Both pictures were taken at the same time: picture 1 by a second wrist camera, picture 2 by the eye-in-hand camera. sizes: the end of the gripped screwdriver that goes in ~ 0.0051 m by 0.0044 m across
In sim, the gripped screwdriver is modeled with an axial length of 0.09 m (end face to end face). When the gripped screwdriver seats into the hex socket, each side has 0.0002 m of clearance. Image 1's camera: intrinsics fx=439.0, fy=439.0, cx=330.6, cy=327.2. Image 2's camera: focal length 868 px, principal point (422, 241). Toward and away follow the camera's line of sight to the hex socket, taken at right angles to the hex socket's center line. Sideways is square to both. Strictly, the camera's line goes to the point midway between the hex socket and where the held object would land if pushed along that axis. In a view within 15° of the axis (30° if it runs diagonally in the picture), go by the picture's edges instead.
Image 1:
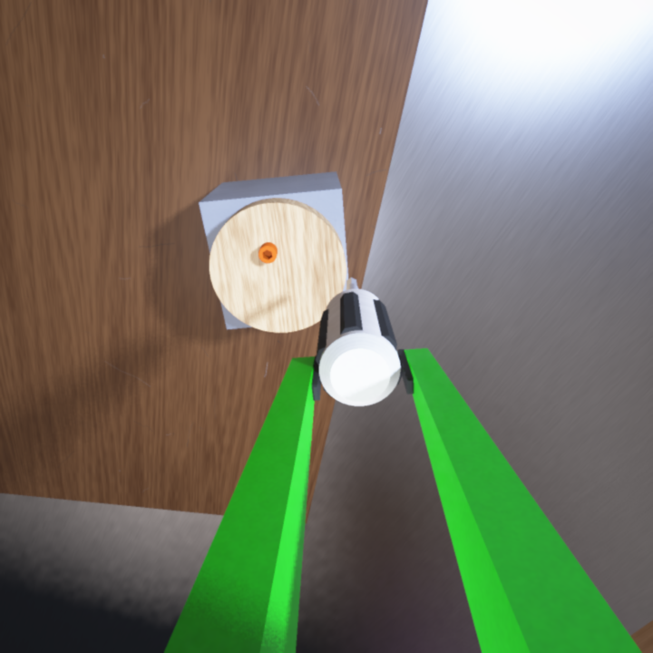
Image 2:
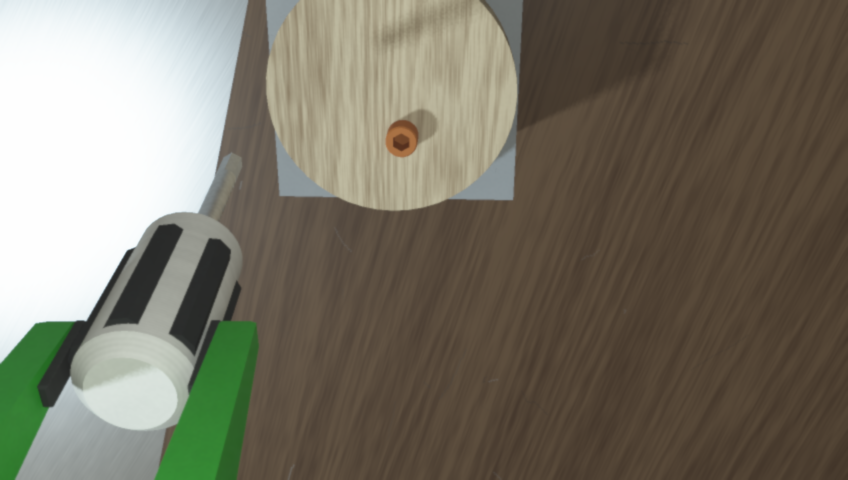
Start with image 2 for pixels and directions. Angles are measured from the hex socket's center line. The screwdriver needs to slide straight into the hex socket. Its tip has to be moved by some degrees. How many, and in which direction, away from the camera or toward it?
4 degrees, away from the camera.

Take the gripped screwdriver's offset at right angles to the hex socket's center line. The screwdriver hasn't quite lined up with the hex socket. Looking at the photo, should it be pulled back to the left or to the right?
It should be pulled back to the right.

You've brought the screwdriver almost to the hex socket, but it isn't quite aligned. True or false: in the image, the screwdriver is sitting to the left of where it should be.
True

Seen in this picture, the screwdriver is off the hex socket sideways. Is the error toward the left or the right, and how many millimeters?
Toward the left, 38.8 mm

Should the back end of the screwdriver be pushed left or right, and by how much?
Left, 5°

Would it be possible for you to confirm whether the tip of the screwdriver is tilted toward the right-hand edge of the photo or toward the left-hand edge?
It is tilted toward the left-hand edge.

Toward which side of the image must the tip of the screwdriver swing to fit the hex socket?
Right
